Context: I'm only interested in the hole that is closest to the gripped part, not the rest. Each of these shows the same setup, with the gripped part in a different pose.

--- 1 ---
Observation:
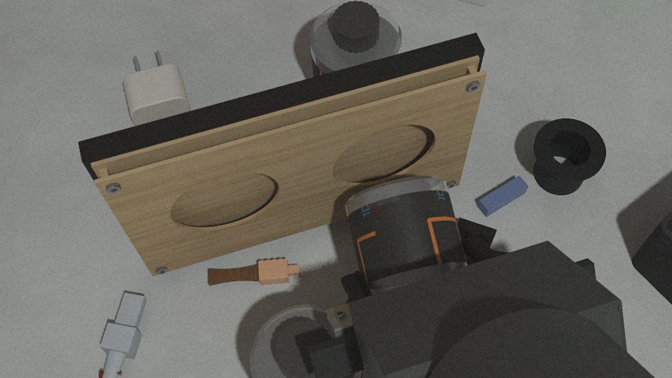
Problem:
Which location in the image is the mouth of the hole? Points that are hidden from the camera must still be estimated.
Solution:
[384, 156]

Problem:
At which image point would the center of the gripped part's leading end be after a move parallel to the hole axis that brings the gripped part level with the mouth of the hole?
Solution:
[384, 167]

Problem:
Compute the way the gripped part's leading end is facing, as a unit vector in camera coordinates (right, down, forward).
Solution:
[-0.21, -0.95, 0.24]

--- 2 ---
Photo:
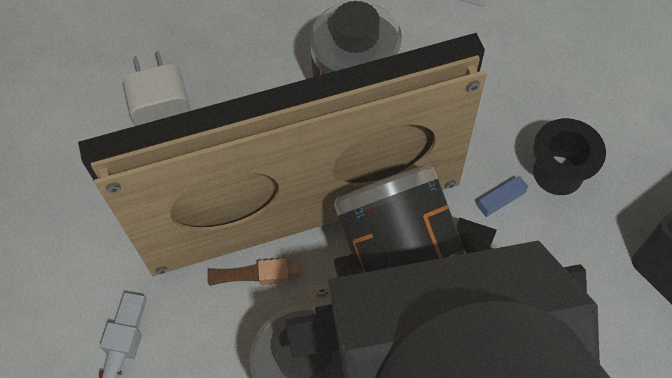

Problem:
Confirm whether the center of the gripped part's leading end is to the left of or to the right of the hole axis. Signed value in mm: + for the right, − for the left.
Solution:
-5.1

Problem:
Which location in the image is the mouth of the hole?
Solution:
[384, 156]

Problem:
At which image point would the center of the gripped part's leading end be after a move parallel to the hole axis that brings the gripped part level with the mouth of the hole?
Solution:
[373, 159]

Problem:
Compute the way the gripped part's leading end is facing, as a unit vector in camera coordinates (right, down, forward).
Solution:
[-0.35, -0.94, 0.04]

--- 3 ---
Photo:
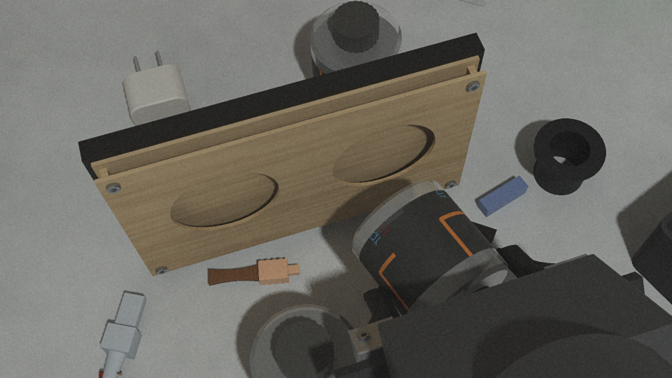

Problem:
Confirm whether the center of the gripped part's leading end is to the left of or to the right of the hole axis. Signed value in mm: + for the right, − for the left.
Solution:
-5.6

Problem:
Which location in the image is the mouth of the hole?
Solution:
[384, 156]

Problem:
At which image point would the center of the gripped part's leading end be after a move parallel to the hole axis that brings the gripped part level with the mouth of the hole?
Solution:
[371, 159]

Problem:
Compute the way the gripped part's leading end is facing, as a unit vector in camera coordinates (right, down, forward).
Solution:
[-0.57, -0.73, 0.38]

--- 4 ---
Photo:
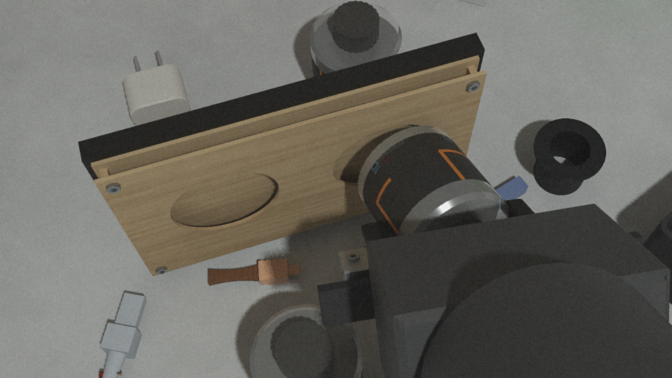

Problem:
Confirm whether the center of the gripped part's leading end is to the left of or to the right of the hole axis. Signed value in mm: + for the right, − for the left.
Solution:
6.5

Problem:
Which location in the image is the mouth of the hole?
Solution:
[384, 156]

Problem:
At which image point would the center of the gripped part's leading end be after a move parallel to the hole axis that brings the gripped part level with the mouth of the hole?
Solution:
[396, 148]

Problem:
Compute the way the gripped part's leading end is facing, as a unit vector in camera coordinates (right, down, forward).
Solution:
[-0.39, -0.61, 0.69]

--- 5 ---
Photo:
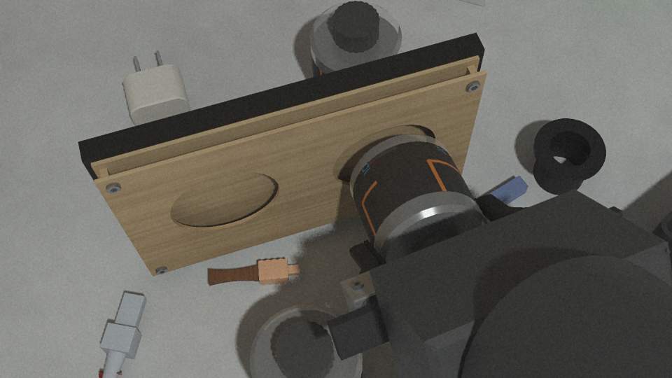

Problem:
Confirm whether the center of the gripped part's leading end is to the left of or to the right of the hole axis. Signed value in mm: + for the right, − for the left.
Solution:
3.4

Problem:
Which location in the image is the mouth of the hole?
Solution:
[384, 156]

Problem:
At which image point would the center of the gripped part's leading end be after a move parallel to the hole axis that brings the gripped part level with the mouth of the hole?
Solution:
[392, 157]

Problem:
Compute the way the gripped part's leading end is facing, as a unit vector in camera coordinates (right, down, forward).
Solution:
[-0.25, -0.66, 0.71]

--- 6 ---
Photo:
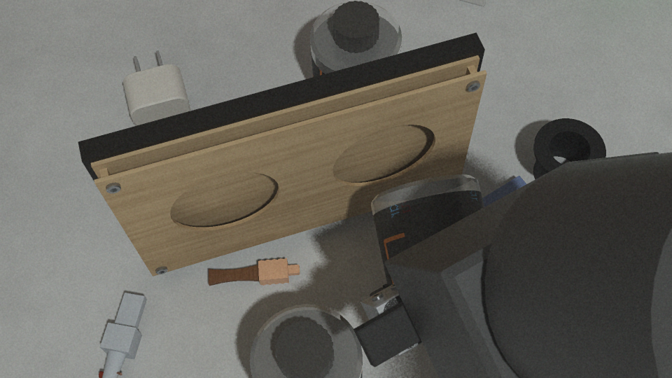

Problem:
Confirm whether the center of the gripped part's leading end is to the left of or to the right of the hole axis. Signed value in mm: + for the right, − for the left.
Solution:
10.5

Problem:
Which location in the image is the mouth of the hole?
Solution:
[384, 156]

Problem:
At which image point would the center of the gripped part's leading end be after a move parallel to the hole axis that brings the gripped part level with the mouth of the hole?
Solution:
[404, 143]

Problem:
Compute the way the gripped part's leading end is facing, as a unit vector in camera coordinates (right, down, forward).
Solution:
[-0.19, -0.96, 0.19]

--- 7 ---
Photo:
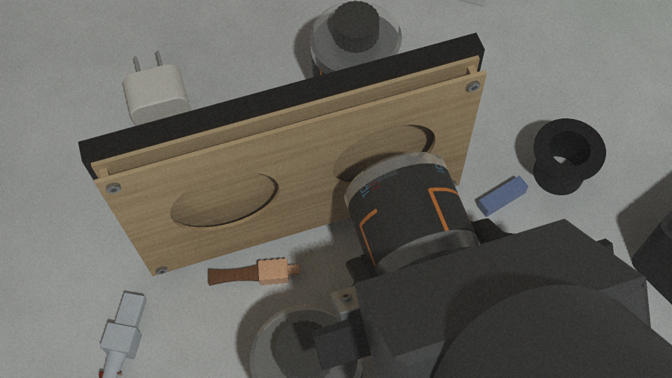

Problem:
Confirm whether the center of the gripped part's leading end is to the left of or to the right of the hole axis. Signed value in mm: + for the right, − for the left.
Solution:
0.0

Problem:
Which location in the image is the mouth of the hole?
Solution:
[384, 156]

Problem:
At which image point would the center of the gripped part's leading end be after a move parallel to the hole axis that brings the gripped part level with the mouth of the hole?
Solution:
[384, 156]

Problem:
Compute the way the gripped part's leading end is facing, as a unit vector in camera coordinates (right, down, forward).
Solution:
[-0.30, -0.84, 0.44]

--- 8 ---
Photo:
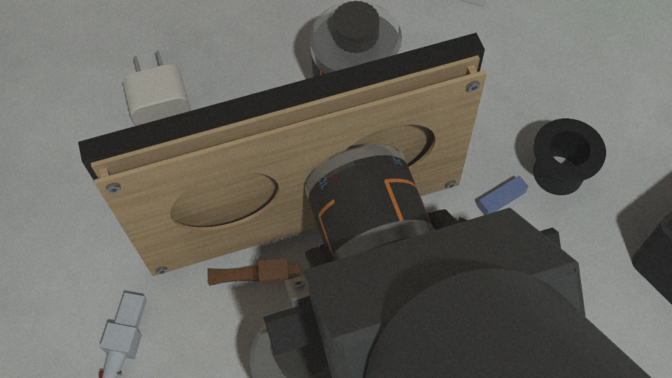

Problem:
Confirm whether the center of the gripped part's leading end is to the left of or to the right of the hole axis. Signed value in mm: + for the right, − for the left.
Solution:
-15.2

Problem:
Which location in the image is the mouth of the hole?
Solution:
[384, 156]

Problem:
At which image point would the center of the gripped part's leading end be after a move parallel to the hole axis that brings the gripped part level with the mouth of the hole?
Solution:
[353, 170]

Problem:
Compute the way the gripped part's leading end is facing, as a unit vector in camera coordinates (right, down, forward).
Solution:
[-0.30, -0.84, 0.44]
